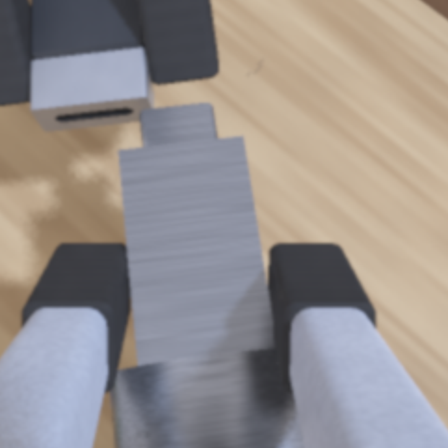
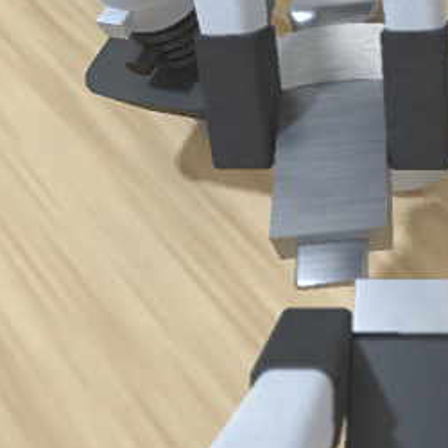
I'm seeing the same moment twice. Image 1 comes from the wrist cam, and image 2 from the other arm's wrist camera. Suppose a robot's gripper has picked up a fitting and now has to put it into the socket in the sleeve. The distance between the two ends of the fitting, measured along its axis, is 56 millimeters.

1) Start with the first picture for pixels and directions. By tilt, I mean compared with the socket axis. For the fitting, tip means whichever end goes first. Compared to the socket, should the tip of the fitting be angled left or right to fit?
Right.

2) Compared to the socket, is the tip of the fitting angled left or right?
Left.

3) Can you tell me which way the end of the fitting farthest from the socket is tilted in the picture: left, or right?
Right

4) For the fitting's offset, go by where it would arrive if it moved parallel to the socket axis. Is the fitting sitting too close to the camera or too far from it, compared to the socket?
Too close

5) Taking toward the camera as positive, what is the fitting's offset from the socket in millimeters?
2.5 mm

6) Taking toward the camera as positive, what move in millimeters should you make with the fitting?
-2.5 mm

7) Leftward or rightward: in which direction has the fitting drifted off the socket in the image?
Rightward

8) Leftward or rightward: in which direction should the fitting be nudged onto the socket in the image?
Leftward

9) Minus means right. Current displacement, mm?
-11.1 mm

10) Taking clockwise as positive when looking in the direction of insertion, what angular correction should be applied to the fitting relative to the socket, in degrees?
-6°

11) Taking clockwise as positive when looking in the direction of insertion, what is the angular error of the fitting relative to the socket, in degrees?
6°
